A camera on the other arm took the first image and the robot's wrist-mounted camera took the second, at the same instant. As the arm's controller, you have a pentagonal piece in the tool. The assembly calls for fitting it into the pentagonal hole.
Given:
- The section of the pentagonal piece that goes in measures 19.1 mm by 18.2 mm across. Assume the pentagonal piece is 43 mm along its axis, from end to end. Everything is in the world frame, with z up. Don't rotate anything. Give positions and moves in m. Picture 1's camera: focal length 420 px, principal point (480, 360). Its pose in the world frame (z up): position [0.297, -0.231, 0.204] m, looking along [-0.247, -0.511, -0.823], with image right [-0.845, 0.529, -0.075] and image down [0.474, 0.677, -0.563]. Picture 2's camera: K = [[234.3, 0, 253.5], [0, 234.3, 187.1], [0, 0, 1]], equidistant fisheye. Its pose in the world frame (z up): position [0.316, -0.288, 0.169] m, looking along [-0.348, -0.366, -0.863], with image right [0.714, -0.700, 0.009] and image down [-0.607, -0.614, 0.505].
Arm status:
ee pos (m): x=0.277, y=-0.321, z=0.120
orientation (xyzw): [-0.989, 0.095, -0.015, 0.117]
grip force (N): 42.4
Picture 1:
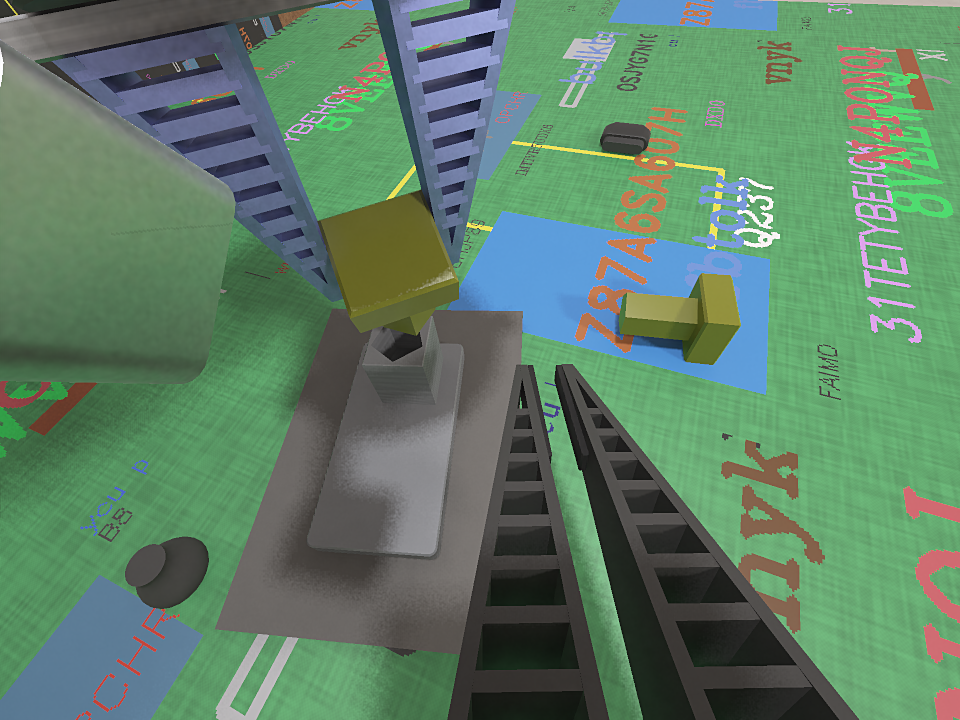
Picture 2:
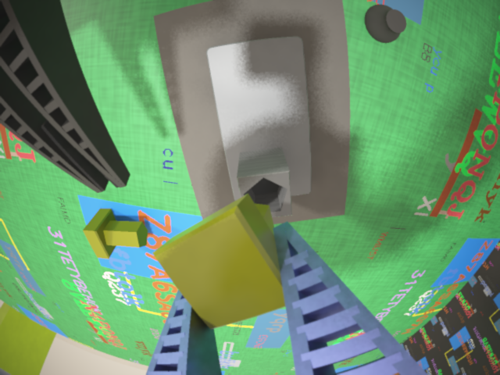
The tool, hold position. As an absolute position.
x=0.277, y=-0.321, z=0.120
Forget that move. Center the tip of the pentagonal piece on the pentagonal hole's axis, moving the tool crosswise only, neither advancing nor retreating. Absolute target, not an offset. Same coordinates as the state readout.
x=0.283, y=-0.323, z=0.120
